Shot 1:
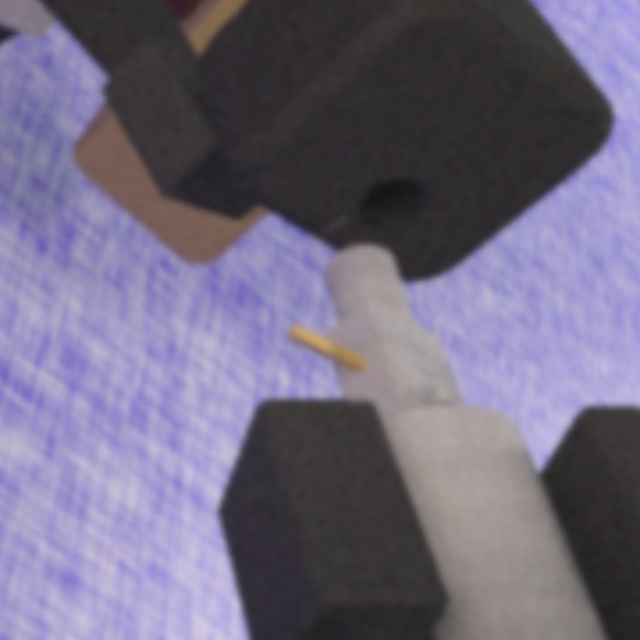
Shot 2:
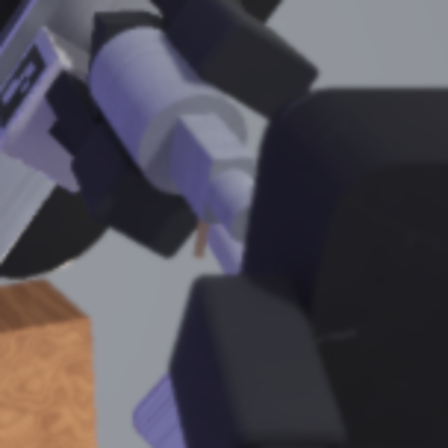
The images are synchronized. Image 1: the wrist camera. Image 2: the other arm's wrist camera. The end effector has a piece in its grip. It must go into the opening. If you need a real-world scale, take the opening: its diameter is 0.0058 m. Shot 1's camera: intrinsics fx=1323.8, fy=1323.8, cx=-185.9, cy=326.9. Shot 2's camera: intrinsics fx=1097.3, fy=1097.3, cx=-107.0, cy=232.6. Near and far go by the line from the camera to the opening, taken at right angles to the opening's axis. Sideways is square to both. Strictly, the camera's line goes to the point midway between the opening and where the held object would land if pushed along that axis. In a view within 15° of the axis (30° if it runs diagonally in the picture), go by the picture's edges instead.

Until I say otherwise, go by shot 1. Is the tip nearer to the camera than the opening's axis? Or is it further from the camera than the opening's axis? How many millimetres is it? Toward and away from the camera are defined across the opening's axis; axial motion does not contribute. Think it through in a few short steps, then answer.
Tip at [357, 266], opening at [393, 205]
Gap along the axis ≈ 10.9 mm
Pushed straight in, it lands at [320, 182]
Its miss has a component of 50.4 px nearer to the camera
Scale that way ≈ 8.95 px/mm
Offset = 50.4 / 8.95 = 5.6 mm
Answer: 5.6 mm nearer

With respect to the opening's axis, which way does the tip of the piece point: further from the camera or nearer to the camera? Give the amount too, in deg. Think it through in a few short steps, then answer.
Tip at [357, 266]
30 mm back along its center line: [480, 621]
If it were straight, that would be at [498, 586]
The difference has a component of 33.2 px further from the camera
At about 9.24 px/mm, that's 33.2 / 9.24 = 3.6 mm
Its tail end leans asin(3.6 / 30) = 7° that way, so its tip points nearer to the camera
Answer: 7 deg nearer

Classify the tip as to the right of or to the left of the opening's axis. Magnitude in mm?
4.4 mm left

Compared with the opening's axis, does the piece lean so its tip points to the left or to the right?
right
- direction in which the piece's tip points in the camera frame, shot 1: [0.00, -0.77, 0.64]
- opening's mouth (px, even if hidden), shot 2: [320, 206]
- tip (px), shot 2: [254, 224]
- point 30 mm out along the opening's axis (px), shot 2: [227, 95]
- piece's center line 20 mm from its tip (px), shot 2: [186, 137]
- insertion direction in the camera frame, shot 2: [0.00, 0.44, -0.90]
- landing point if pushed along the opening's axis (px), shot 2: [289, 276]

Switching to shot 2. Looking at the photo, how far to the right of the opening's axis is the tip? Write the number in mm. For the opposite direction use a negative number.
-5.7

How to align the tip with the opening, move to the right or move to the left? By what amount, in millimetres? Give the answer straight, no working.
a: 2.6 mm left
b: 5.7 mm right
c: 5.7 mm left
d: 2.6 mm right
b
